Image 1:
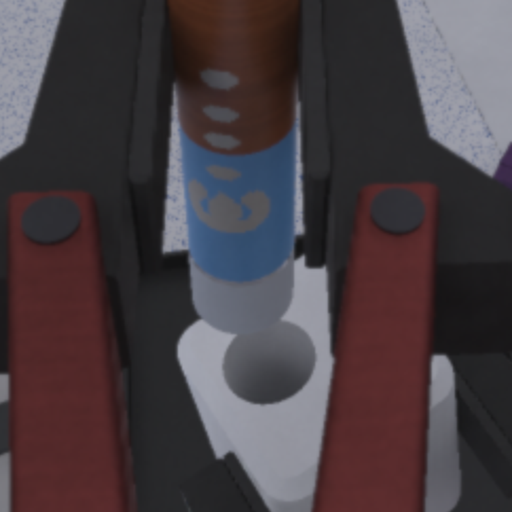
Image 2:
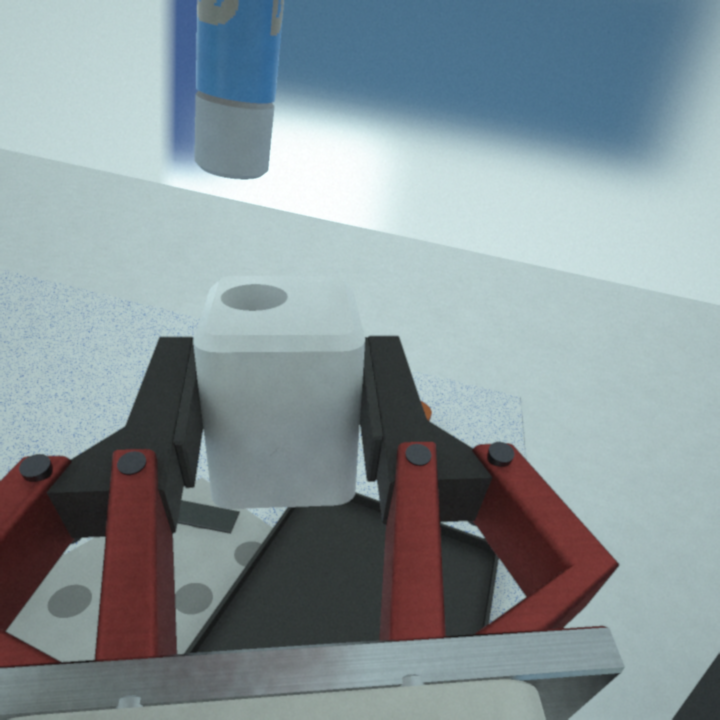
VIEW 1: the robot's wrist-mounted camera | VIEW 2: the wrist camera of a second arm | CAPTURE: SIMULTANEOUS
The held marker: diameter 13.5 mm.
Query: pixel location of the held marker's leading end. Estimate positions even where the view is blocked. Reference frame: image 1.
x=243, y=294
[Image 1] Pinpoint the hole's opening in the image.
x=269, y=360
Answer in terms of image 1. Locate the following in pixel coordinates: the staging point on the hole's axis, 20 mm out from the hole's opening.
x=249, y=290
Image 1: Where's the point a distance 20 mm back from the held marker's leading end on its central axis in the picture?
x=240, y=203
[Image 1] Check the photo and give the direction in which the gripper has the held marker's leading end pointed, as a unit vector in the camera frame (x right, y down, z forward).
[-0.09, 0.72, 0.69]
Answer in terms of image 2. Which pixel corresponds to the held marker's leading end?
x=232, y=169
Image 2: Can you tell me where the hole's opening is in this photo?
x=254, y=296
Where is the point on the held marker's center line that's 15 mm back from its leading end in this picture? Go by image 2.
x=236, y=81
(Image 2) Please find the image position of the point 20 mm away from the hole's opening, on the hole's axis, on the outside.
x=249, y=205
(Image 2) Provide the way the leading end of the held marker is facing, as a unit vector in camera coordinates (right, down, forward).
[-0.18, 0.82, 0.54]
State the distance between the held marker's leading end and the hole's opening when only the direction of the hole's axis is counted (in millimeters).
27.8 mm
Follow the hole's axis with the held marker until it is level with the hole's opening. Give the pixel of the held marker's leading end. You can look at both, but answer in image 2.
x=240, y=306
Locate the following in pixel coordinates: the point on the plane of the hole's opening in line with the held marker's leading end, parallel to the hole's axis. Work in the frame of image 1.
x=271, y=394
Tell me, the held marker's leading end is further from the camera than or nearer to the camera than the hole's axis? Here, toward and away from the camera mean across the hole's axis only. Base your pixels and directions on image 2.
nearer
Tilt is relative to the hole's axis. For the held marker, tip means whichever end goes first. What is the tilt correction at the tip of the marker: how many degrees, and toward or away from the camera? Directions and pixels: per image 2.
4° toward the camera
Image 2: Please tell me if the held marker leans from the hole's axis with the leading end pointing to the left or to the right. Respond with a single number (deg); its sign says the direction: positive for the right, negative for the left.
-7
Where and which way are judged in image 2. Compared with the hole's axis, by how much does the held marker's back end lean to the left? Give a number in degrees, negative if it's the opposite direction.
-7
